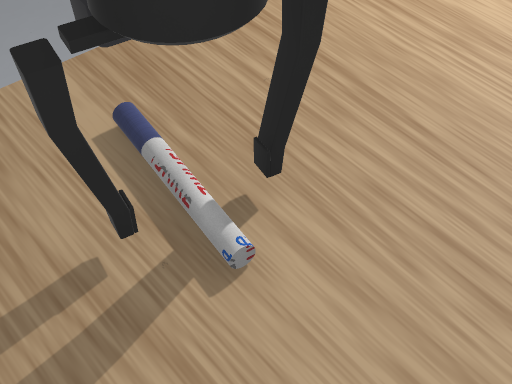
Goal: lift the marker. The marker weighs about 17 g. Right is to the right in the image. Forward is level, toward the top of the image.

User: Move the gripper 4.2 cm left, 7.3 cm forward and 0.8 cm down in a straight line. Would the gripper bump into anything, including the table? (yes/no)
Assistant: no
